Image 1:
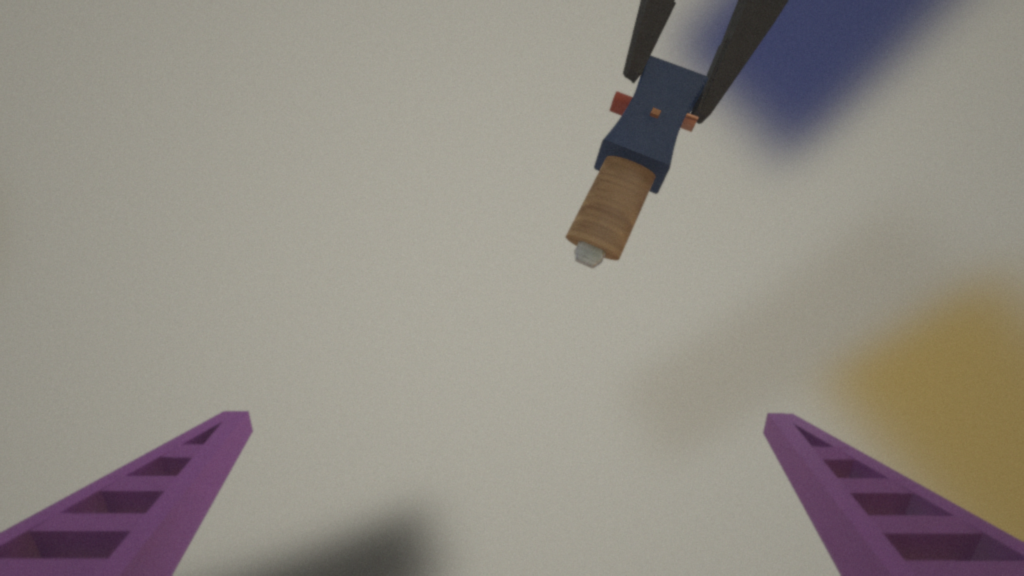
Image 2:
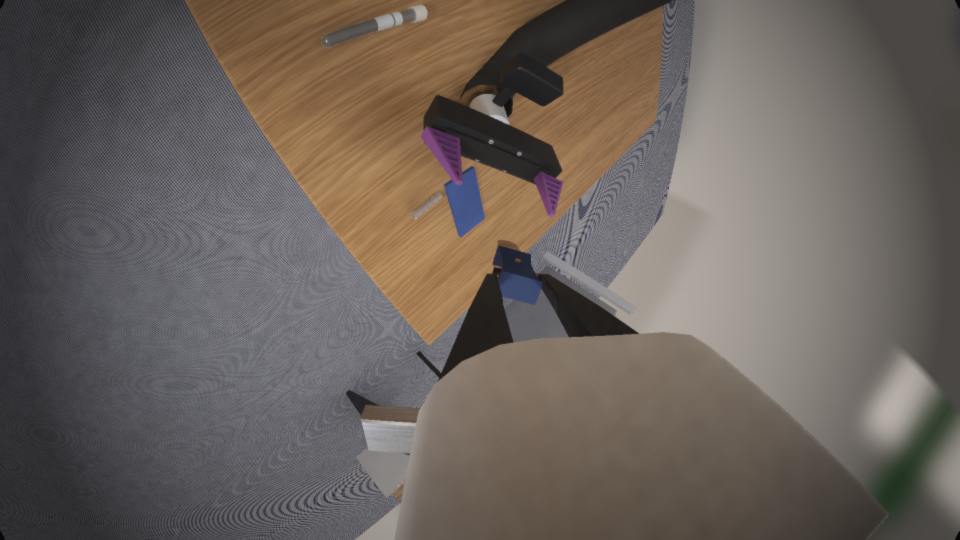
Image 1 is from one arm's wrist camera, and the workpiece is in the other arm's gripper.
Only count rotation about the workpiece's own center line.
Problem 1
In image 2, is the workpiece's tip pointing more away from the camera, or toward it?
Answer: away
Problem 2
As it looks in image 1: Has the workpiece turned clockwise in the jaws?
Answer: no
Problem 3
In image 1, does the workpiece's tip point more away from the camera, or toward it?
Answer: toward
